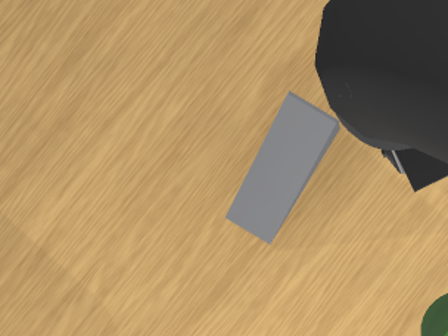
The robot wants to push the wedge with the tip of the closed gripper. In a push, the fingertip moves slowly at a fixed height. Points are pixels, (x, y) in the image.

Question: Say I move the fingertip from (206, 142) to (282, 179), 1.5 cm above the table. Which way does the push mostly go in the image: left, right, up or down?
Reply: right

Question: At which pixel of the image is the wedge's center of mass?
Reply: (291, 153)

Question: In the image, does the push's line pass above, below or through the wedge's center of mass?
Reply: Below it

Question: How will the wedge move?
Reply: It slides, and turns counterclockwise by about 40° (seen from above).
